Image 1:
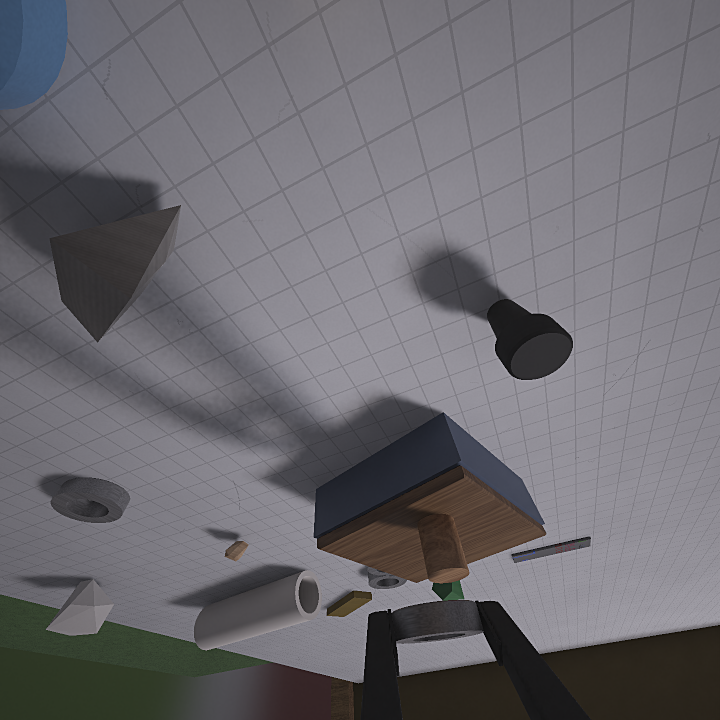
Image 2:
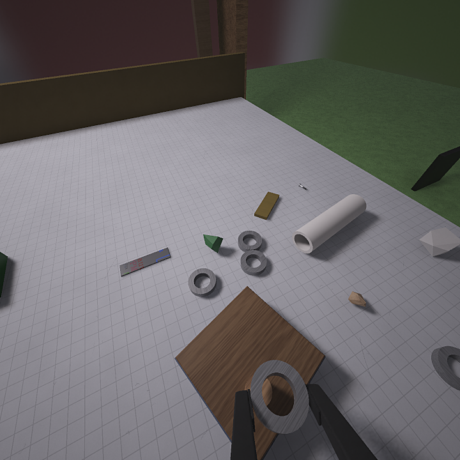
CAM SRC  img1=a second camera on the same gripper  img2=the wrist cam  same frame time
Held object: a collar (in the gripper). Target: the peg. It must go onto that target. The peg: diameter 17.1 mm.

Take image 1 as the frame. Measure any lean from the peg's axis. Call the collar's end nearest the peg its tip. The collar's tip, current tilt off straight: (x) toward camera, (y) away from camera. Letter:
x
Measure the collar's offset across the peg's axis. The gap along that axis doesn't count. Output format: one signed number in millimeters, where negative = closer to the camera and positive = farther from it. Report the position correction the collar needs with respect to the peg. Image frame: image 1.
5.0
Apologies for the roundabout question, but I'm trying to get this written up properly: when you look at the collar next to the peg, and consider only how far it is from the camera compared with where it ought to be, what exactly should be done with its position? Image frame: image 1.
Move it farther from the camera
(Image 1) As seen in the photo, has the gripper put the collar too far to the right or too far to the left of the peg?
It has put it too far to the left.
